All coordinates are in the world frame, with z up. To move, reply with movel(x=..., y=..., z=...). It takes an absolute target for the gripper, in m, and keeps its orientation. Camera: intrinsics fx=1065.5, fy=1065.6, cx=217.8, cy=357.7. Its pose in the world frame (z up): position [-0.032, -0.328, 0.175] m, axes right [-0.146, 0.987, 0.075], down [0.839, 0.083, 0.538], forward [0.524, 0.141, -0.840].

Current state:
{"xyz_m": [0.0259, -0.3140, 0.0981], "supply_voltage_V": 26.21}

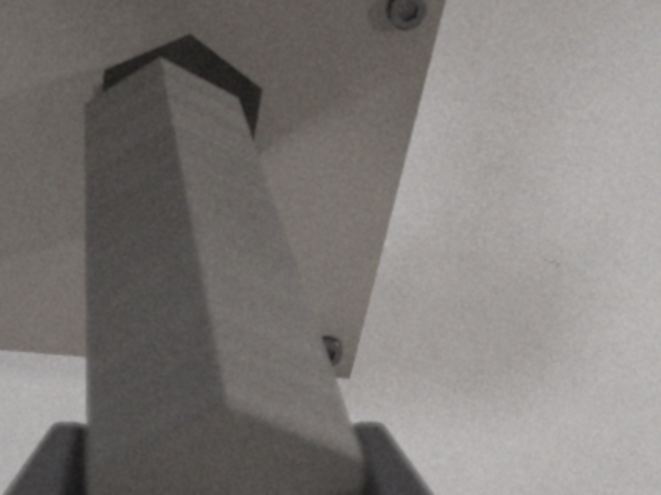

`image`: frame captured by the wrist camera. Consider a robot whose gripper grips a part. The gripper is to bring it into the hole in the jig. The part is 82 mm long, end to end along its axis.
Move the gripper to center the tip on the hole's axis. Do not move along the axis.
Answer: movel(x=0.0240, y=-0.3118, z=0.0981)
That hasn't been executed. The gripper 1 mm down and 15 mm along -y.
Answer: movel(x=0.0259, y=-0.3290, z=0.0971)
